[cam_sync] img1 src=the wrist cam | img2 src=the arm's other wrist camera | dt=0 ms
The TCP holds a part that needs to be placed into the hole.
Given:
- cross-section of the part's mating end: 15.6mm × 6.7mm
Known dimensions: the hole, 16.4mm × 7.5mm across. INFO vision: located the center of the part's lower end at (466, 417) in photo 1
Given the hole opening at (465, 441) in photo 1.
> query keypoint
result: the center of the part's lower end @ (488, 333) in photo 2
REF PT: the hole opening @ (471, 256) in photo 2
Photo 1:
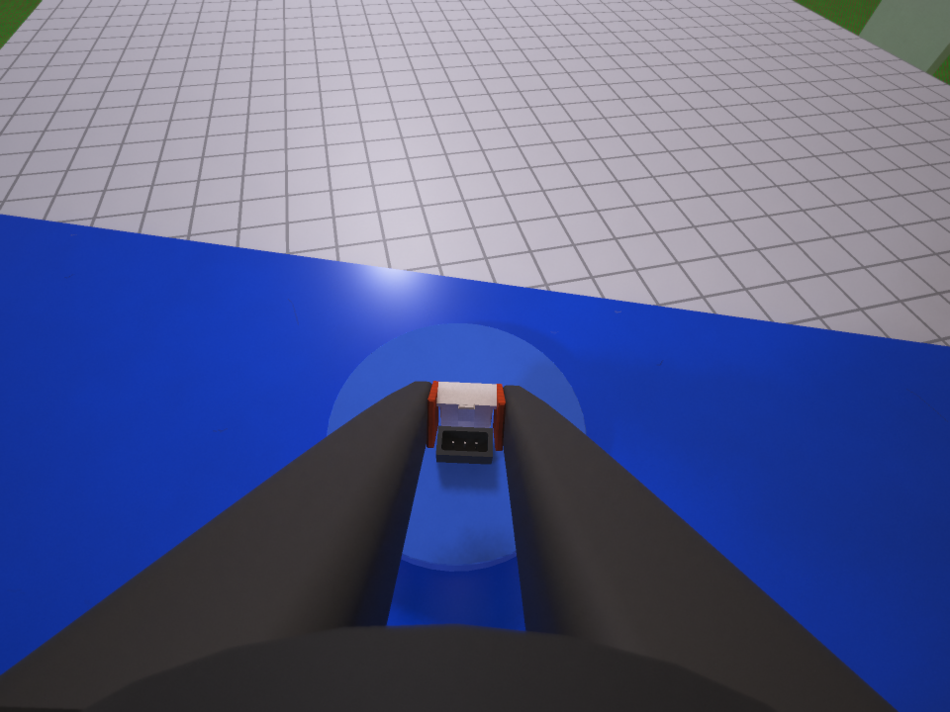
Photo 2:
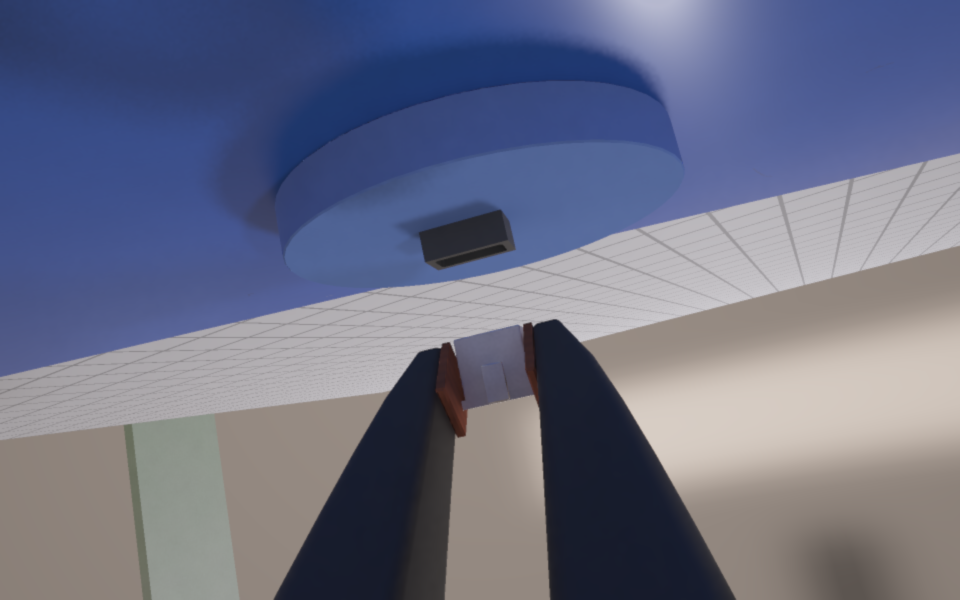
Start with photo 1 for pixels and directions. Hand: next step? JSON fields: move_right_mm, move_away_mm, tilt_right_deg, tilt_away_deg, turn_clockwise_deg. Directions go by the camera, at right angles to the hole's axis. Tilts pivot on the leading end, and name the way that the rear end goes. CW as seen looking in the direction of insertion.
{"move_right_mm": 0.0, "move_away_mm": 0.0, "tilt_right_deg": 0, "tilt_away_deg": 0, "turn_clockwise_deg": 0}

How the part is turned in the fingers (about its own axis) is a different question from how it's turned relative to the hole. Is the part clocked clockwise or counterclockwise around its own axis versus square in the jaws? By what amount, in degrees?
0°

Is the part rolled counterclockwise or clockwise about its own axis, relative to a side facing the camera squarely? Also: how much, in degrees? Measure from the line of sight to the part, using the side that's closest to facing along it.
0°

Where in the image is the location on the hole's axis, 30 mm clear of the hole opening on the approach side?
(466, 400)

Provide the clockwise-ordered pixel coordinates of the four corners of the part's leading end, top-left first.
(442, 407), (490, 409), (490, 428), (440, 426)

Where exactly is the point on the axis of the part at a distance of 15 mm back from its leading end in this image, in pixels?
(467, 394)

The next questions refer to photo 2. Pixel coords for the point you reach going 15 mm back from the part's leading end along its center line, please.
(502, 398)

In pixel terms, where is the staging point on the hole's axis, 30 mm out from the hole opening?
(499, 382)

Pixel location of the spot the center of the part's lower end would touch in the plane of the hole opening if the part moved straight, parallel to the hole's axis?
(471, 256)

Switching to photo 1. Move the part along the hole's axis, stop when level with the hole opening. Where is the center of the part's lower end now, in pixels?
(465, 441)
